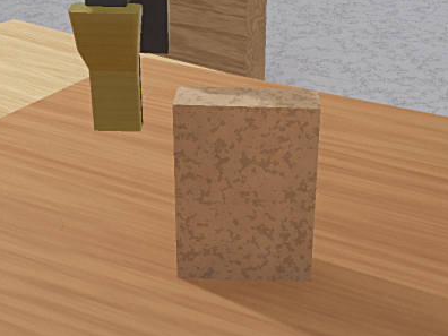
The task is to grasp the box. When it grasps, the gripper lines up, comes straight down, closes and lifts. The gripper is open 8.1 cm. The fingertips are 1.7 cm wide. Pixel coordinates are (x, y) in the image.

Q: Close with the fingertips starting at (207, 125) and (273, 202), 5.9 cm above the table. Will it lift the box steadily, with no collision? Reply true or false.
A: true
